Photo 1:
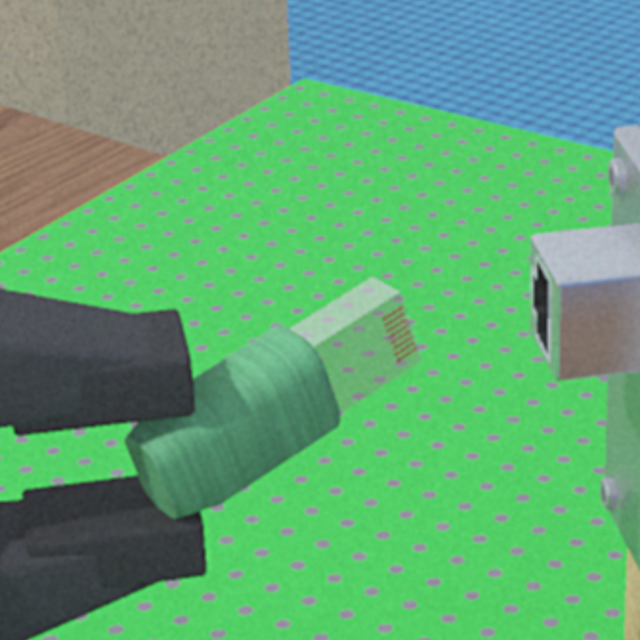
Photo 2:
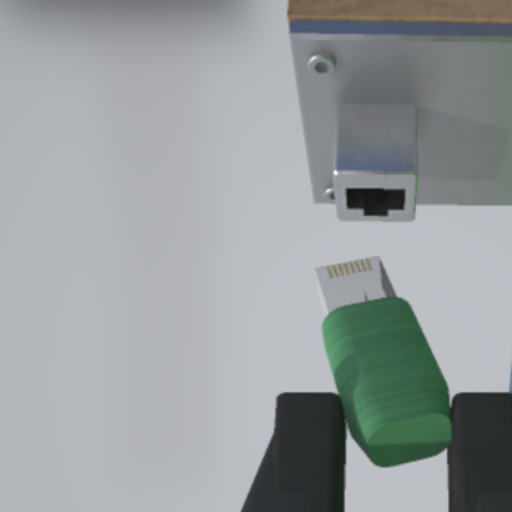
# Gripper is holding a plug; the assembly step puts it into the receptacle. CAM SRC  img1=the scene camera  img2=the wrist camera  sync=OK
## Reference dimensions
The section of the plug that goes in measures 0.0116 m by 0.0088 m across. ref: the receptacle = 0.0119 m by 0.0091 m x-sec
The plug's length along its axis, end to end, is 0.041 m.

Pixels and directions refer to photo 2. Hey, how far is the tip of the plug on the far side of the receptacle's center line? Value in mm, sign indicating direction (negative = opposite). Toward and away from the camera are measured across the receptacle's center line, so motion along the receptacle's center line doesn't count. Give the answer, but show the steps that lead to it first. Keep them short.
Photo 2: tip at [348, 276], receptacle at [375, 199]
Photo 1: tip at [398, 318], receptacle at [542, 307]
Let g be the gap along the axis, d the offset away from photo 2's camera, and s the offset to the right in photo 2
s ≈ -4.8 mm
In photo 2 it looks 13.6 mm out along the axis: 0.79 g + 0.61 d + 0.01 s = 13.6
In photo 1 it looks 19.7 mm out along the axis: 0.97 g + 0.19 d + 0.12 s = 19.7
Solving: g = 22.1 mm, d = -6.3 mm
Answer: -6.3
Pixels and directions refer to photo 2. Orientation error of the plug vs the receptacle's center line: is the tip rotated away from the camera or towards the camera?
Away
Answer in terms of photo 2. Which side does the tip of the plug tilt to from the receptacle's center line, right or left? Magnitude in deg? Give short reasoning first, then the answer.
Tip at [348, 276]
30 mm back along its center line: [390, 388]
If it were straight, that would be at [343, 435]
The difference has a component of 44.9 px right
At about 6.43 px/mm, that's 44.9 / 6.43 = 7.0 mm
Its tail end leans asin(7.0 / 30) = 13° that way, so its tip points left
Answer: Left, 13°
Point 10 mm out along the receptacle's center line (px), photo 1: [474, 315]
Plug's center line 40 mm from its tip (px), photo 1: [156, 473]
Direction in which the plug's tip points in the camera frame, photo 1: [0.76, -0.50, 0.41]
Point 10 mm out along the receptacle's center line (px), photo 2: [375, 241]
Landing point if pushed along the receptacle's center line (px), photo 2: [351, 177]
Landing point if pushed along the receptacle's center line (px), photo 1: [554, 300]
